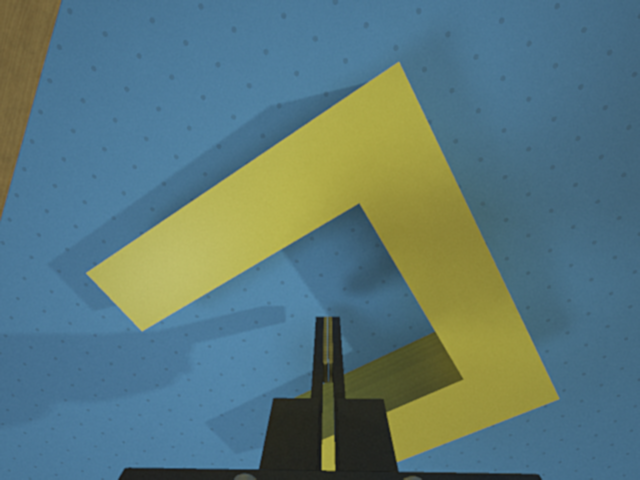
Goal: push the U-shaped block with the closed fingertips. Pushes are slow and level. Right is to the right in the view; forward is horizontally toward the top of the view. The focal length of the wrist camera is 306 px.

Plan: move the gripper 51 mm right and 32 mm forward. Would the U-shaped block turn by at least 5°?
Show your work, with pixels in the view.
The push goes from [327, 325] to [458, 258].
In the view, it goes mostly right.
The center of mass is at [361, 303]. Projected to the push's height, it's at [361, 308].
The push's line passes through the center of mass.
Pushing right, through the center of mass, slides it with almost no turn.
Answer: No

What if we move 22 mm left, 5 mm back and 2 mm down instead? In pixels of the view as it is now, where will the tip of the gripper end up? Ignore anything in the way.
[278, 332]

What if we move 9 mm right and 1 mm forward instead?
[348, 322]

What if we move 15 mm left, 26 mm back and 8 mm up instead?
[294, 385]

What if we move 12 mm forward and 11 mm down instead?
[328, 289]

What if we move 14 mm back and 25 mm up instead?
[327, 396]

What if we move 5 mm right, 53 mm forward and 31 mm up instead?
[348, 234]
